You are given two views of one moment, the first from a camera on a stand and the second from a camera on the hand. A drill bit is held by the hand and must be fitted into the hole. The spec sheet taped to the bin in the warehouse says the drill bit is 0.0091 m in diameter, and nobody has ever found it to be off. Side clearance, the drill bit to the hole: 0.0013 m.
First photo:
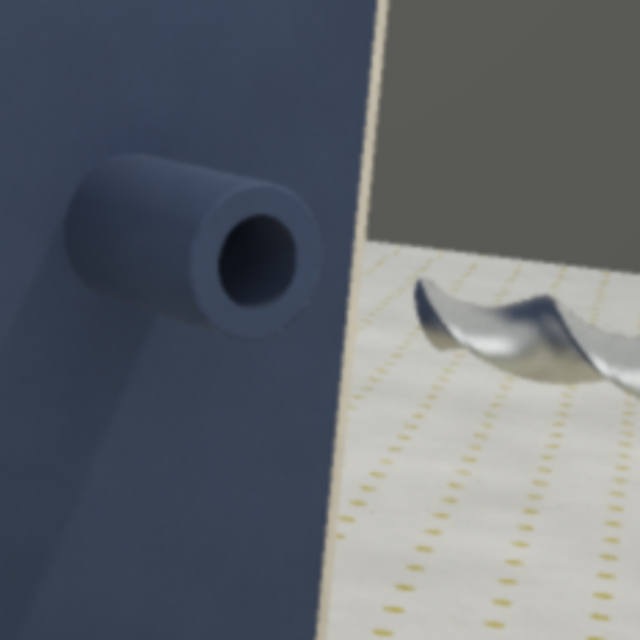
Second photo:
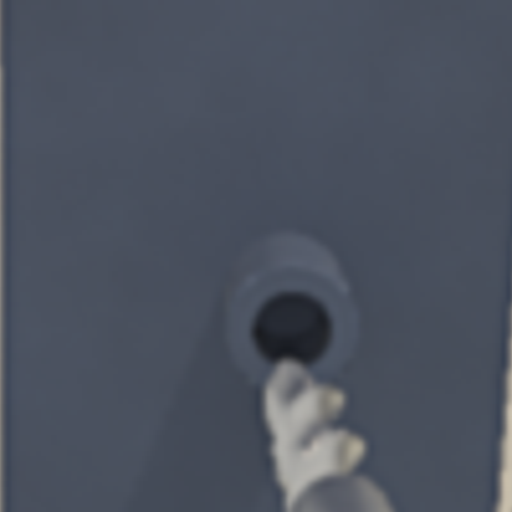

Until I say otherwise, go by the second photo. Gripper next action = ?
It's lined up and straight, so slide it straight in.
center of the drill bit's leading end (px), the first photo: x=432, y=314
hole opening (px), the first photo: x=257, y=261
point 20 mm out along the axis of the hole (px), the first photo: x=352, y=287
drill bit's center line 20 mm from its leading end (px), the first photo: x=552, y=340
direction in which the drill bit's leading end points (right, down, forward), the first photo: [-0.55, 0.06, 0.84]
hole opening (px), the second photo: x=292, y=331
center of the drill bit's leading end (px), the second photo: x=300, y=392
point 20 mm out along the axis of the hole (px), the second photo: x=297, y=361
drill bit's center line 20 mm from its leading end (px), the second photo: x=311, y=430
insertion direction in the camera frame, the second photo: [0.02, -0.25, 0.97]
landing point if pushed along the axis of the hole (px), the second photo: x=290, y=333
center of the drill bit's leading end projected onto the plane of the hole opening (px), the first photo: x=255, y=264

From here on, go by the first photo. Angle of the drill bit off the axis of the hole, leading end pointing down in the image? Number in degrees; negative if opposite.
2

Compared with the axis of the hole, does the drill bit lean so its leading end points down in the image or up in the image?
down
